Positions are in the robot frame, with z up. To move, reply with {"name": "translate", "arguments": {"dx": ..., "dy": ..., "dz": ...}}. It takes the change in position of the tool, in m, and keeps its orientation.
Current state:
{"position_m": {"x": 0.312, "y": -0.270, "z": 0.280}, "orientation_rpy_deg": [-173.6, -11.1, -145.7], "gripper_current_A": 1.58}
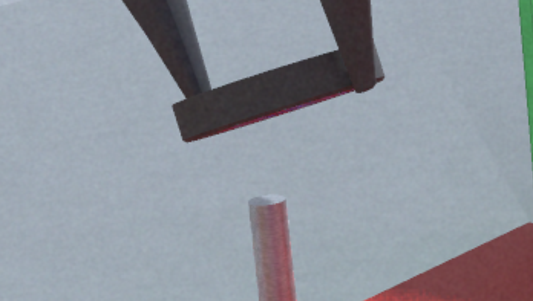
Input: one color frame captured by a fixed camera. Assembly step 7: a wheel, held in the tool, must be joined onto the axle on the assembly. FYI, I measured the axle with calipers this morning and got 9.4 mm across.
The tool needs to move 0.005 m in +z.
{"name": "translate", "arguments": {"dx": 0.000, "dy": 0.000, "dz": 0.005}}
